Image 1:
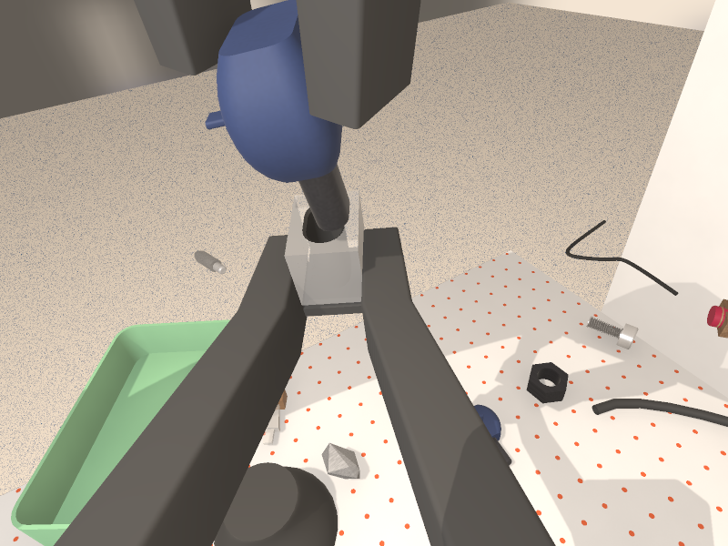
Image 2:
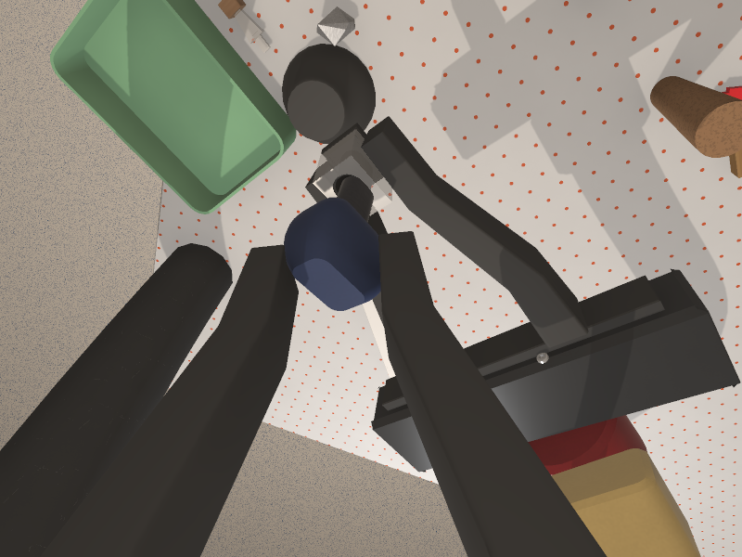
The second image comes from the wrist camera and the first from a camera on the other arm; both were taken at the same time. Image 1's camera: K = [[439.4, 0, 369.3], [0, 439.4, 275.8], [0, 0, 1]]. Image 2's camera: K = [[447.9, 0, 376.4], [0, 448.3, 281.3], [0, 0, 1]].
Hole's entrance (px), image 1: (323, 221)
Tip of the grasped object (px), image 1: (334, 213)
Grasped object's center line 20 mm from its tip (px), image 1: (306, 141)
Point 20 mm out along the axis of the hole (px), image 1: (307, 149)
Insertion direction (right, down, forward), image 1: [0.09, 0.65, 0.76]
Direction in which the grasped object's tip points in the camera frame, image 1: [0.22, 0.64, 0.74]
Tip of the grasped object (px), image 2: (358, 190)
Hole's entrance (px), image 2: (352, 192)
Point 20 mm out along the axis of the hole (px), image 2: (347, 228)
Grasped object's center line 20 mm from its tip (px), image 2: (345, 230)
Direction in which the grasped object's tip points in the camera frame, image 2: [0.15, -0.73, 0.66]
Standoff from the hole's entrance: 1.8 mm
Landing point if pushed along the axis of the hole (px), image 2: (358, 187)
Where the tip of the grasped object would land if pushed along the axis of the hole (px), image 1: (335, 219)
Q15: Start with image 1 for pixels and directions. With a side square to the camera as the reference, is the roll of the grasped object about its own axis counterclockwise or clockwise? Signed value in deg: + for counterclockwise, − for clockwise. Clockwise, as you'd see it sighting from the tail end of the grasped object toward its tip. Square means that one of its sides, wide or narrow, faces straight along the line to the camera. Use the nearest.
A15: -17
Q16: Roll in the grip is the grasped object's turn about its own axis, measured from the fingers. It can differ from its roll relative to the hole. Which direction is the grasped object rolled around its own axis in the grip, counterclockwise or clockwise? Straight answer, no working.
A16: Counterclockwise
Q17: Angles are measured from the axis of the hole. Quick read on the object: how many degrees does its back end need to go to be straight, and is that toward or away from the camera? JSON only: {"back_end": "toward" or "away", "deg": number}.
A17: {"back_end": "toward", "deg": 2}
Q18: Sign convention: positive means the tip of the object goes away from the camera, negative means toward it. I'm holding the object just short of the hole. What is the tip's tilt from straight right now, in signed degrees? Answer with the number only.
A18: -2
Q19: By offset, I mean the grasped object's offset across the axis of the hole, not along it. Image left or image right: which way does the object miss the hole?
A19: Image right
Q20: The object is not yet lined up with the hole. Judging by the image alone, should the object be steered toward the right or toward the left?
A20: Toward the left
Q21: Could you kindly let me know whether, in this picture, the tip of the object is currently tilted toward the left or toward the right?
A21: The tip is tilted toward the right.
